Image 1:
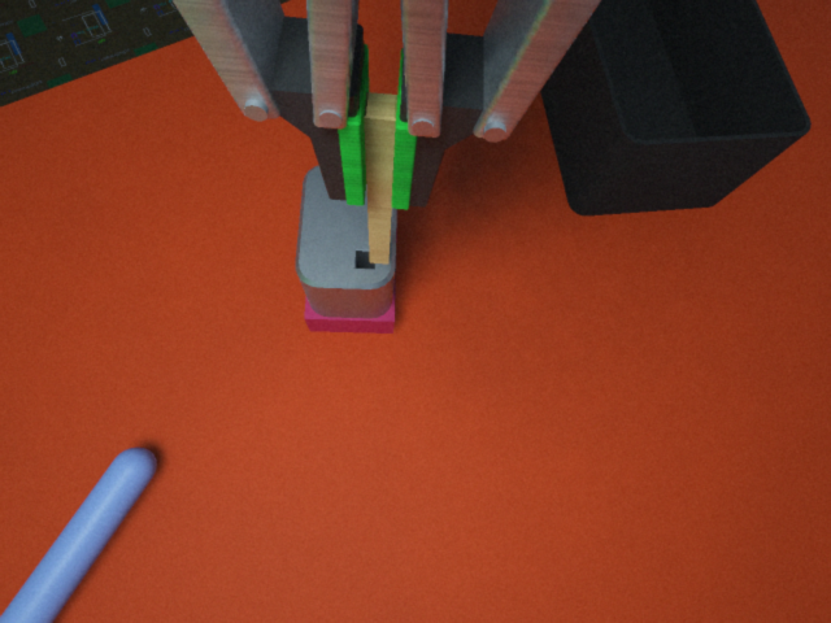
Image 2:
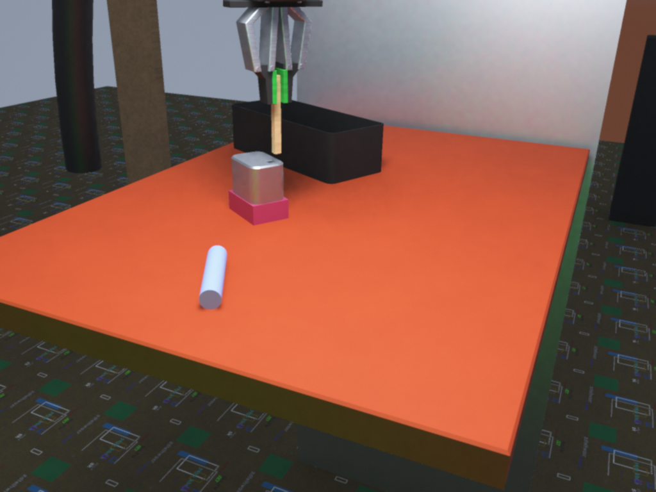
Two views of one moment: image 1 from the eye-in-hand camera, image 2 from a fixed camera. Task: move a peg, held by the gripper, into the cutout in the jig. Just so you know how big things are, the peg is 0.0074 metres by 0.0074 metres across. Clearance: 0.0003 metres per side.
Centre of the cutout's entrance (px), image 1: [365, 259]
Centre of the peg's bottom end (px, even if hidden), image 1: [379, 255]
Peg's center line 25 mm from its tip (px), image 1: [380, 224]
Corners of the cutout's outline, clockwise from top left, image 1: [355, 250], [375, 251], [374, 268], [354, 268]
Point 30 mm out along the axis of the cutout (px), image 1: [362, 224]
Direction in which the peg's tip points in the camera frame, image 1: [-0.07, 0.31, 0.95]
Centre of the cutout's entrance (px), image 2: [270, 161]
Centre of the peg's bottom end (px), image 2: [276, 153]
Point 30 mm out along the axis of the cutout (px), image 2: [270, 134]
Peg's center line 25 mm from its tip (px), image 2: [276, 130]
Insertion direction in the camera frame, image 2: [-0.02, 0.91, 0.40]
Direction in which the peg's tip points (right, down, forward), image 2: [-0.02, 0.91, 0.40]
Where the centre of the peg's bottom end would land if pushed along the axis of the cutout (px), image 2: [276, 161]
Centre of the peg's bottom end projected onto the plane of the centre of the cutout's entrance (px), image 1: [379, 264]
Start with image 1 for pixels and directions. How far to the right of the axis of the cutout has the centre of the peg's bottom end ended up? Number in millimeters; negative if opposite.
6
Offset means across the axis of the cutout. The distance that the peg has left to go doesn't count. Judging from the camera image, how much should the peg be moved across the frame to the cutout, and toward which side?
6 mm toward the left
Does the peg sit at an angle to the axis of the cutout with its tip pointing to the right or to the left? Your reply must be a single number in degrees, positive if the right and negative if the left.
0
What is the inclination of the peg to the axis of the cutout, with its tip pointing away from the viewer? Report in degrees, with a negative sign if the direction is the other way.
0
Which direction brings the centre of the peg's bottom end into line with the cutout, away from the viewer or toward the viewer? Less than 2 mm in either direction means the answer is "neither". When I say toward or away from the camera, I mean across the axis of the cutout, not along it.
Away
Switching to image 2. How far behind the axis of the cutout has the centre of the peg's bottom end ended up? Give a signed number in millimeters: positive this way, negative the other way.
1
